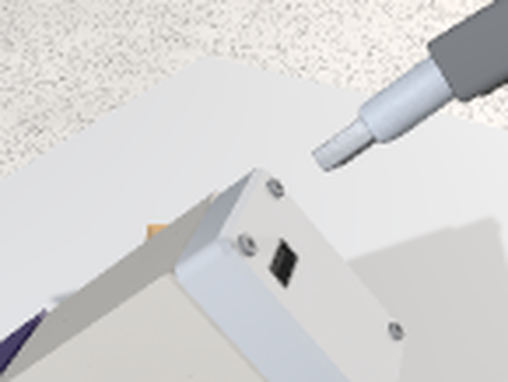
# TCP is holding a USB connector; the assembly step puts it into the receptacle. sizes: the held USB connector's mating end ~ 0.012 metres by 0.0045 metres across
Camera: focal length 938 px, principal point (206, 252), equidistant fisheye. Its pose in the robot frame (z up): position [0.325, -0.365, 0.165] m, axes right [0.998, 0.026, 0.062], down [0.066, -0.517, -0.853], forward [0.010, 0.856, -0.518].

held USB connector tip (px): (328, 159)
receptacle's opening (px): (283, 263)
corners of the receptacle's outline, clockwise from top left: (282, 239), (297, 257), (285, 288), (269, 269)
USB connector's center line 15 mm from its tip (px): (390, 115)
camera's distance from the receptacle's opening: 19.0 cm
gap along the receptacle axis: 21.3 mm
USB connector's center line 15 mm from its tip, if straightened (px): (390, 116)
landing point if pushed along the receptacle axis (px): (246, 215)
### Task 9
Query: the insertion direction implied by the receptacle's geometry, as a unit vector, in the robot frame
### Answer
[-0.67, 0.17, -0.72]
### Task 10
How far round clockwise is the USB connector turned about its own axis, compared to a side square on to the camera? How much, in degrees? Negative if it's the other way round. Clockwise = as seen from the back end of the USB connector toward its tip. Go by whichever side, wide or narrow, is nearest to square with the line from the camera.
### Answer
5
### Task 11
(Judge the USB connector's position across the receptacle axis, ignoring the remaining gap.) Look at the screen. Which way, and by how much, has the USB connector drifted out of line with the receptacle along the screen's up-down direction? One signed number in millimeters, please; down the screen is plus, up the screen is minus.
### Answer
-12.2 mm
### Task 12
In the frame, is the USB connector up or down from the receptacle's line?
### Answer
It's up from the line in the frame.
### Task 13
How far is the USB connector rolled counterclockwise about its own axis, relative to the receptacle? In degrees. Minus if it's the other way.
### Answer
-19
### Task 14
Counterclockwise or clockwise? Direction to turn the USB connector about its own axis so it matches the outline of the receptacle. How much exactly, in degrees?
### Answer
19 deg counterclockwise
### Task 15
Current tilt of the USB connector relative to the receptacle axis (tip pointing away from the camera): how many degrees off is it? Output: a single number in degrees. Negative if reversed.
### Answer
-2
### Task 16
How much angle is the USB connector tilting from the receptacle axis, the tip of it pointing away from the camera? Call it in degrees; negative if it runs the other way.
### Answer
-2
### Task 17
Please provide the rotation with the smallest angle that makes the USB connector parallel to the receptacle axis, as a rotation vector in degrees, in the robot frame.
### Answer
[2, 0, -2]
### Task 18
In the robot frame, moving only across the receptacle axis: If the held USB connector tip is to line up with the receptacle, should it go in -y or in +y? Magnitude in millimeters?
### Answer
3.5 mm -y
